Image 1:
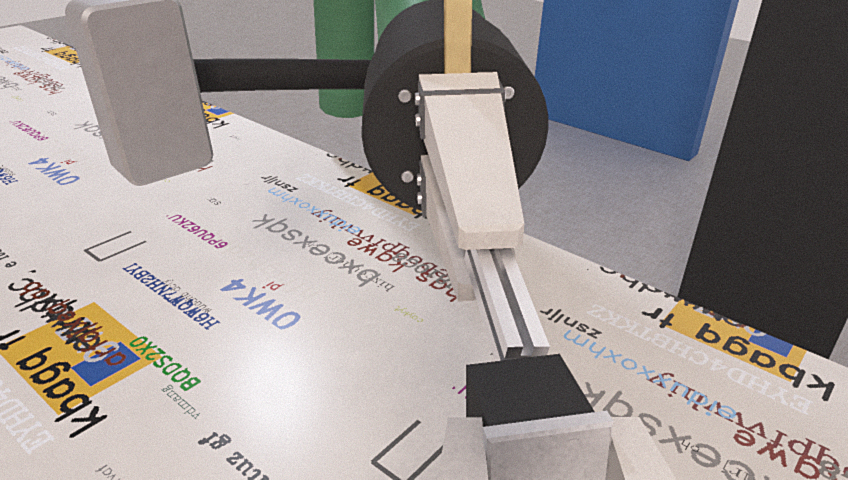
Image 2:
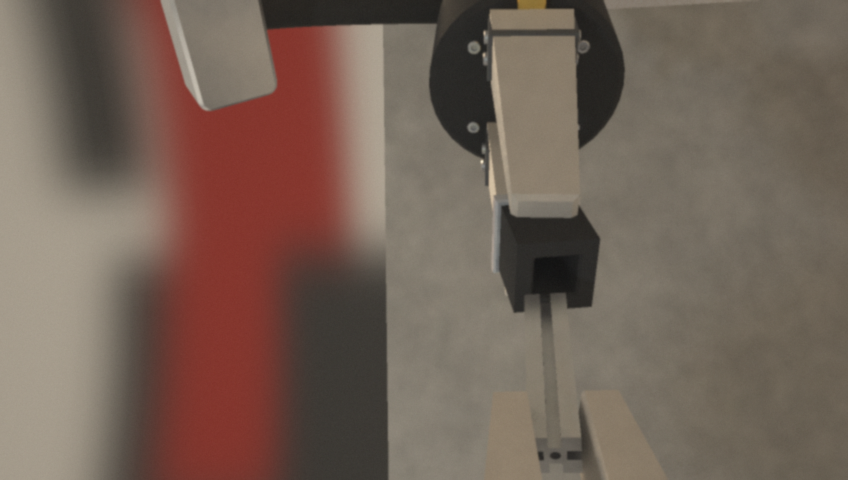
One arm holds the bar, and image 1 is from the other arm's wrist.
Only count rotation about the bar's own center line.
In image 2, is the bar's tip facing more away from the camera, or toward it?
Away
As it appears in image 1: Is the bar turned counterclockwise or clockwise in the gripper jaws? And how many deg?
Clockwise, 7°
